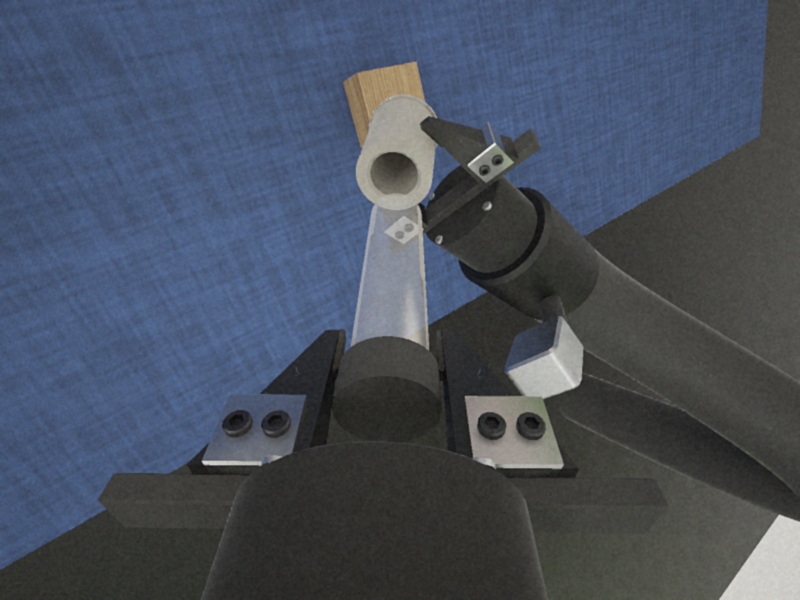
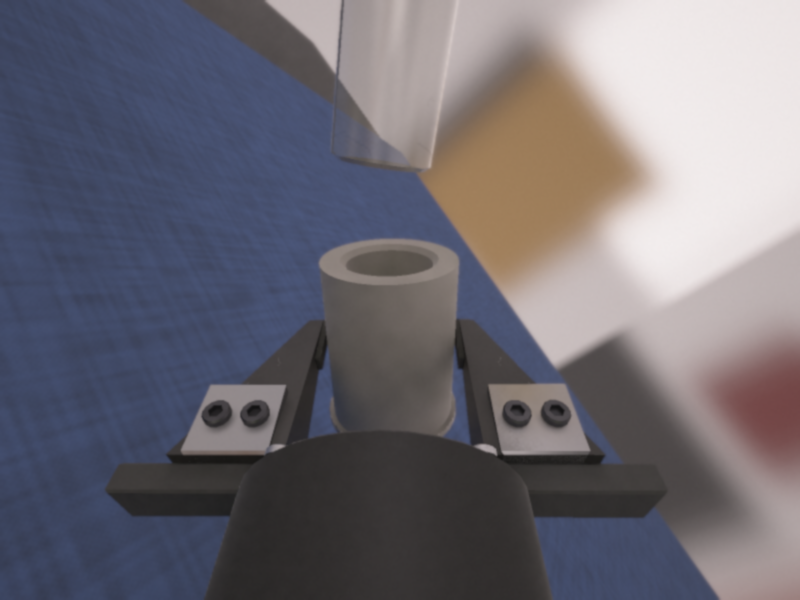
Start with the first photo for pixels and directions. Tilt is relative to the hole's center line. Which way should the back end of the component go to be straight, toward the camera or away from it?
Away from the camera, by 8°.

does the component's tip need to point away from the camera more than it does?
no

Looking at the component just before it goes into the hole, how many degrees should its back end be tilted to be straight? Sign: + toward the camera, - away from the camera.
-8°

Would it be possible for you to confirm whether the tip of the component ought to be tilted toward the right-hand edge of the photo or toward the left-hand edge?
It ought to be tilted toward the right-hand edge.

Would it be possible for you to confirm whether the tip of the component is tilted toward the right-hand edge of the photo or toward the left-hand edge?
It is tilted toward the left-hand edge.

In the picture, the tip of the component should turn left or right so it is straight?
right

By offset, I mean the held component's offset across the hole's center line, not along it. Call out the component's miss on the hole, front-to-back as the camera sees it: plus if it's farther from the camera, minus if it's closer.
+4.6 mm

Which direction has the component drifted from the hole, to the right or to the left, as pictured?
It has drifted to the right.
